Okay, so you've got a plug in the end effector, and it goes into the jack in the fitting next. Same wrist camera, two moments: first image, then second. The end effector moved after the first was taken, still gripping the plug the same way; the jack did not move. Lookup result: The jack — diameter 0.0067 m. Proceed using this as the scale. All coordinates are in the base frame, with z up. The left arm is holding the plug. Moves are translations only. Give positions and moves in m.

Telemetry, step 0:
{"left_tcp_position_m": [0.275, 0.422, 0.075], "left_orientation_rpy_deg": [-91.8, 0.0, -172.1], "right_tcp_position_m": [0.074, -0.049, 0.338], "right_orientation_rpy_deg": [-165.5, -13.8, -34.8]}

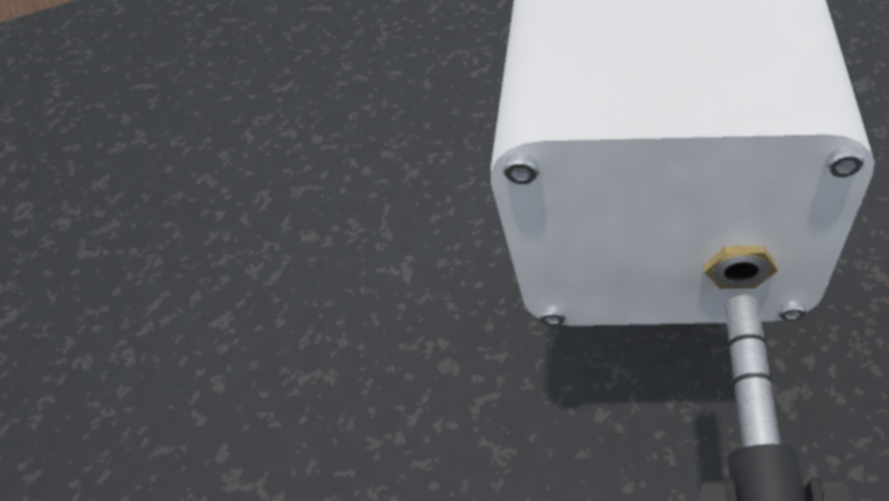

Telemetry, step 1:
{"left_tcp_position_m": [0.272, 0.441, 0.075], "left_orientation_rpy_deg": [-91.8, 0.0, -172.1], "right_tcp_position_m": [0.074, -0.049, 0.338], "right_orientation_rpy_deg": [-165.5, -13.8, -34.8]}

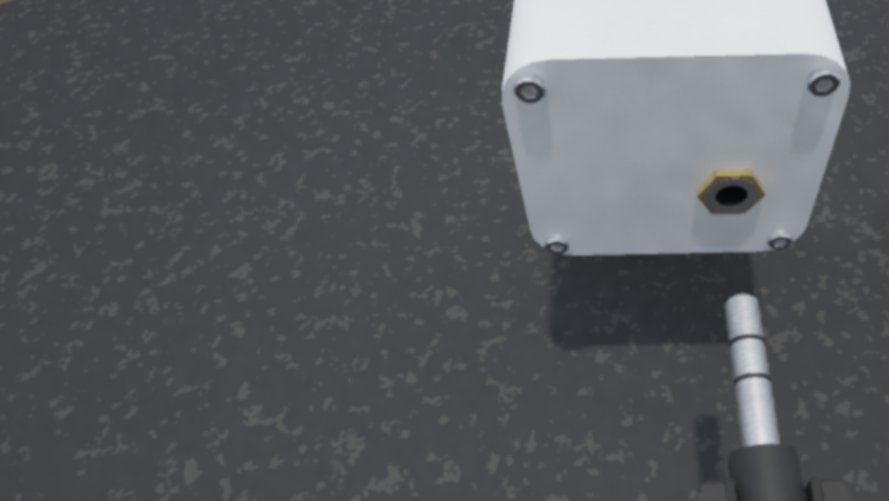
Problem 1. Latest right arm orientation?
[-165.5, -13.8, -34.8]
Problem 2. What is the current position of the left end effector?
[0.272, 0.441, 0.075]
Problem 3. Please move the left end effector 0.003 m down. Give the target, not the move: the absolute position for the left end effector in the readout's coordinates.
[0.272, 0.441, 0.072]
